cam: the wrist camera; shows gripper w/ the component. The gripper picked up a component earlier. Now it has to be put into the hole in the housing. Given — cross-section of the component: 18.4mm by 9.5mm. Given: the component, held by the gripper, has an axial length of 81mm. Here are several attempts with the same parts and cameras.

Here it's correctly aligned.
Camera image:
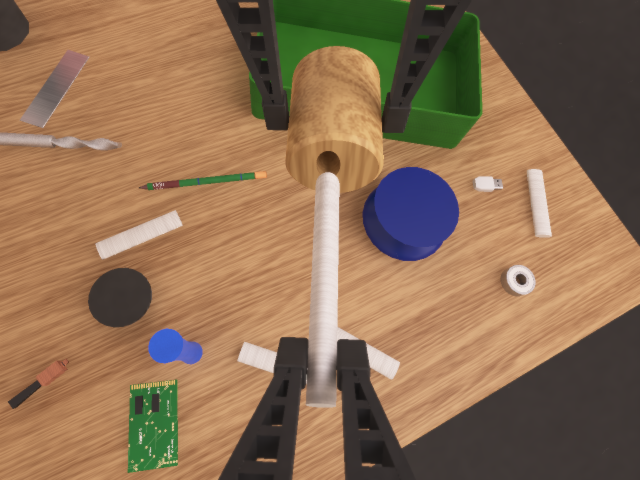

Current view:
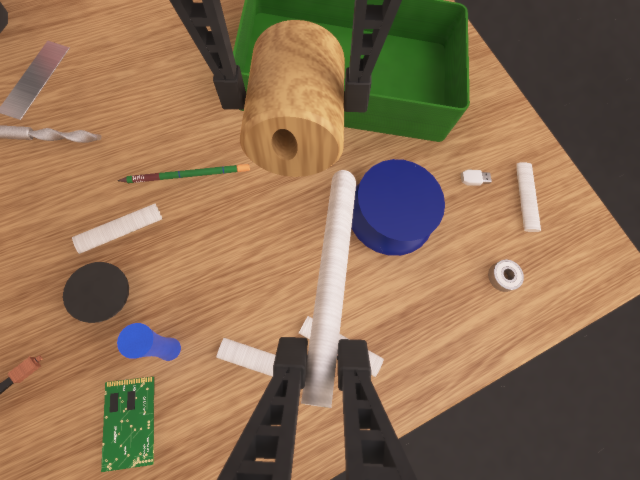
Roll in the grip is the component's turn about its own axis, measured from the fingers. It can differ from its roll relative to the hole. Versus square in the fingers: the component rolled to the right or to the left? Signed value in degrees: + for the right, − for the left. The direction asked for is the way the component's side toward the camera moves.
-4
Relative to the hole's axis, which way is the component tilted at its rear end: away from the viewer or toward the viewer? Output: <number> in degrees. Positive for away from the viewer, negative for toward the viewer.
3
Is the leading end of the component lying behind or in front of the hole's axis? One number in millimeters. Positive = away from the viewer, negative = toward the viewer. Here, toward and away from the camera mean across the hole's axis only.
7.4
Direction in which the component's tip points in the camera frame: [0.14, -0.91, 0.40]

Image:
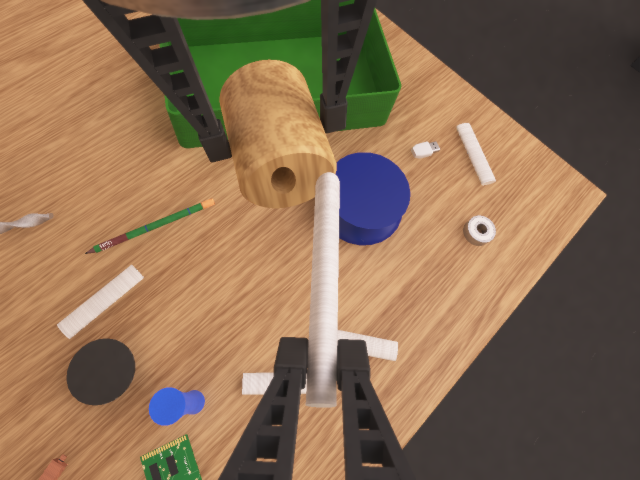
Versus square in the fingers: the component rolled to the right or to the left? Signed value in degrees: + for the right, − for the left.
4
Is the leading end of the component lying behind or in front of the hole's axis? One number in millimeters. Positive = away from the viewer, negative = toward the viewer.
2.6
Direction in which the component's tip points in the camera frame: [0.04, -0.89, 0.45]

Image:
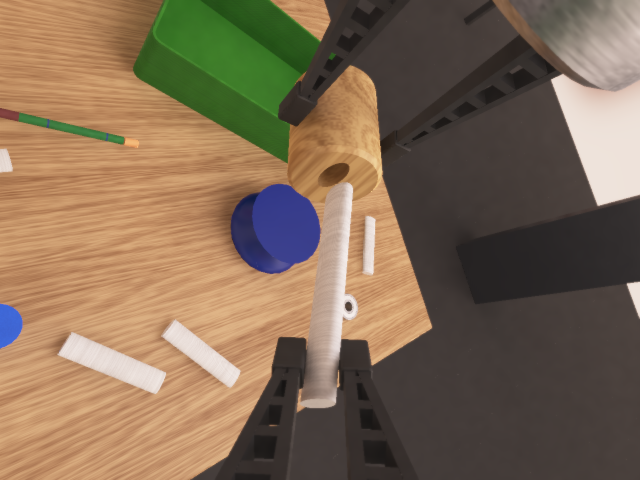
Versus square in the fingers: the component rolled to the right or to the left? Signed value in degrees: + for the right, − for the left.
21
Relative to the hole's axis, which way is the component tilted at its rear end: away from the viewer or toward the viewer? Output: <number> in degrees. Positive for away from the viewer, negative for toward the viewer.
-4
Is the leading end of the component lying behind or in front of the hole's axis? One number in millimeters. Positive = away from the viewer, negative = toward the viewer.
1.7
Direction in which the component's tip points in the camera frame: [0.11, -0.84, 0.53]

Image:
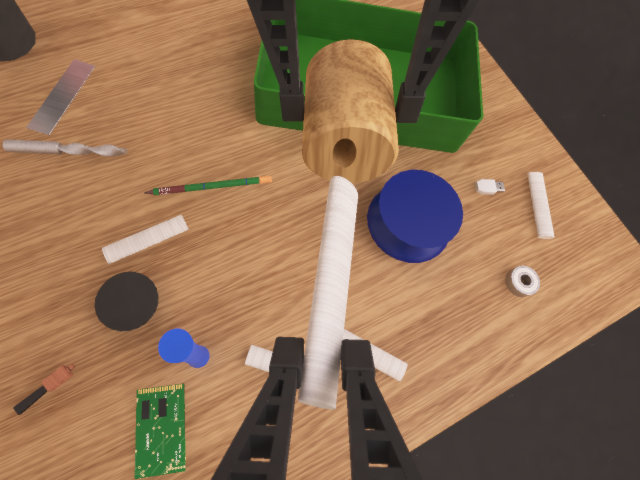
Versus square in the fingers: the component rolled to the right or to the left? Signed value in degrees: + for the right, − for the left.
-26
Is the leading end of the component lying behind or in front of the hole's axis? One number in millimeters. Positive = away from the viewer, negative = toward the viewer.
1.9
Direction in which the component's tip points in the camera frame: [0.14, -0.87, 0.47]

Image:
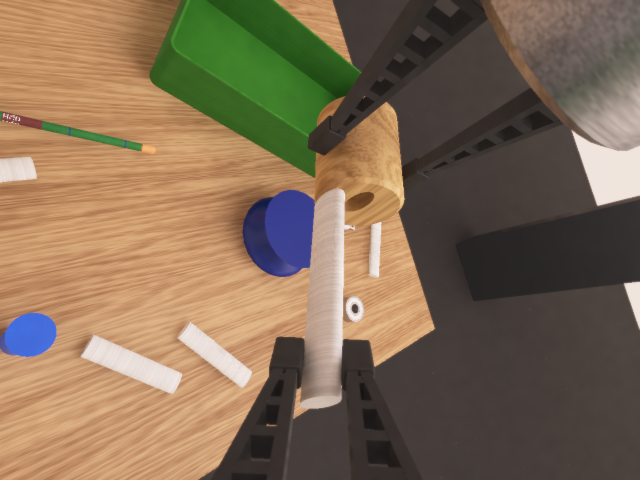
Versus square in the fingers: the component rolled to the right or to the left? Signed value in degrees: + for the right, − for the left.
32
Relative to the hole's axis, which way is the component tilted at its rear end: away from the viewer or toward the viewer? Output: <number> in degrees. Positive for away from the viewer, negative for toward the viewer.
-9
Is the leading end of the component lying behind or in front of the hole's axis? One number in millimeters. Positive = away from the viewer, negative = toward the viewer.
-9.8
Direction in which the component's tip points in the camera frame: [0.06, -0.80, 0.60]

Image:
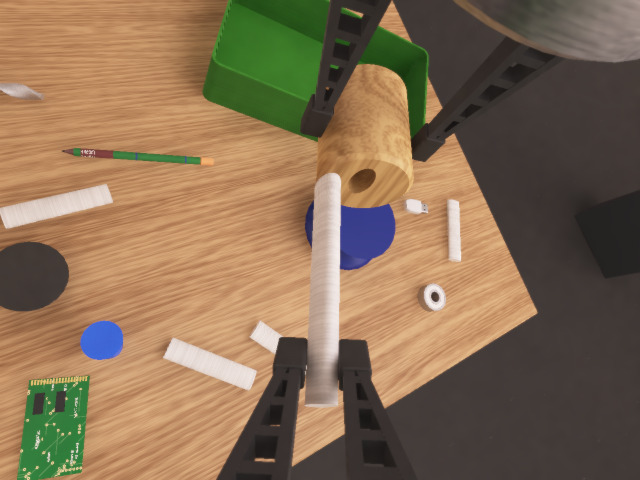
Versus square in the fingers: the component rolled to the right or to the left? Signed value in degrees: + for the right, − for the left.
15
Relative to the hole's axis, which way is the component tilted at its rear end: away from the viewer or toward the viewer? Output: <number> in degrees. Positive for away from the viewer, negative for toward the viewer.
0
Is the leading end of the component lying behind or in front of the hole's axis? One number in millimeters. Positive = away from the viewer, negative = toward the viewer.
-5.2
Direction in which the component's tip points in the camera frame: [0.04, -0.89, 0.45]

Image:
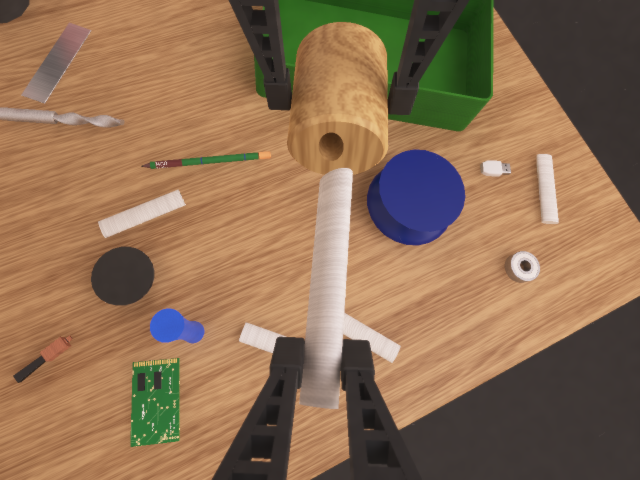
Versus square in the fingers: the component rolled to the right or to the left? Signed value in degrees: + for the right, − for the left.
31
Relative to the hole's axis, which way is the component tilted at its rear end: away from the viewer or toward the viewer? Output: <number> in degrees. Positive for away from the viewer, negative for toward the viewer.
3
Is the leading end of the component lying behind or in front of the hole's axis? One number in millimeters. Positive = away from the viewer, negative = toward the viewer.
0.1
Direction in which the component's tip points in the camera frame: [0.09, -0.93, 0.35]
